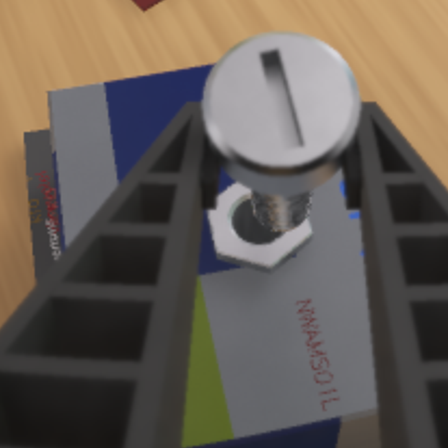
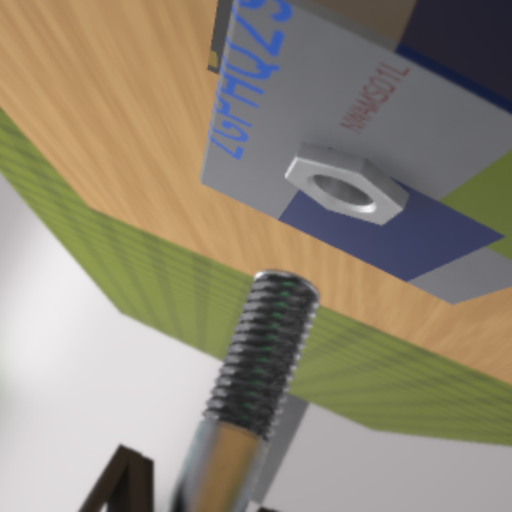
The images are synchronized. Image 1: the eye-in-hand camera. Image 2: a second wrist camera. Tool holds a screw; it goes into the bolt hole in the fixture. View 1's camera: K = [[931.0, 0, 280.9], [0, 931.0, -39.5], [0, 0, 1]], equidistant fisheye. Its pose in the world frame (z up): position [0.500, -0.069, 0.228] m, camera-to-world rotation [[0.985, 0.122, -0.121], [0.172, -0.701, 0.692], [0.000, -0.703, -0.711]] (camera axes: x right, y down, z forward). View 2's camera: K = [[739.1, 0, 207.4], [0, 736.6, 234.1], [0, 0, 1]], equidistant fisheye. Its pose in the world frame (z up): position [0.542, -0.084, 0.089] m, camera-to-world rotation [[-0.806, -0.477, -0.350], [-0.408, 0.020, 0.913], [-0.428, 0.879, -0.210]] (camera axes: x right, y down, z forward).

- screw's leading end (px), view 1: (281, 204)
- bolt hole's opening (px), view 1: (258, 218)
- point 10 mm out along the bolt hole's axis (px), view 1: (257, 196)
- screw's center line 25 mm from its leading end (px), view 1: (281, 166)
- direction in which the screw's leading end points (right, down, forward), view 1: [0.00, 0.51, 0.86]
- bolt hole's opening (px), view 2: (341, 194)
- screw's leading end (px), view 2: (288, 285)
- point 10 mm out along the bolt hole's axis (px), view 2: (320, 240)
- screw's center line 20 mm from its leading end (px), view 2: (248, 394)
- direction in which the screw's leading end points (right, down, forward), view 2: [0.35, -0.83, 0.44]
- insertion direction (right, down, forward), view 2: [0.43, -0.88, 0.21]
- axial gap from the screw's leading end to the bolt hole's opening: 22 mm
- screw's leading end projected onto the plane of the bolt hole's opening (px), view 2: (339, 172)
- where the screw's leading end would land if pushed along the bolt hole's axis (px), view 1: (281, 253)
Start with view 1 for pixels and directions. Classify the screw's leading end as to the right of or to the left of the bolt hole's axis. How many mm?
5 mm right
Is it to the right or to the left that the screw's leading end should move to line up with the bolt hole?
left
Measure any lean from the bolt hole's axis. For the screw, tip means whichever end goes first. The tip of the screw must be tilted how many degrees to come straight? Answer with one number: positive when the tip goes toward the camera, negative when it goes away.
+14.3°
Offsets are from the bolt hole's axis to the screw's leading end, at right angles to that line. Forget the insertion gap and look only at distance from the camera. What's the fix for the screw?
Move it away from the camera.
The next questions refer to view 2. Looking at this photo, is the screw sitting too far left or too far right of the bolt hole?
It's sitting too far left.
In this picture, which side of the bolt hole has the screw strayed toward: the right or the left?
It has strayed toward the left.
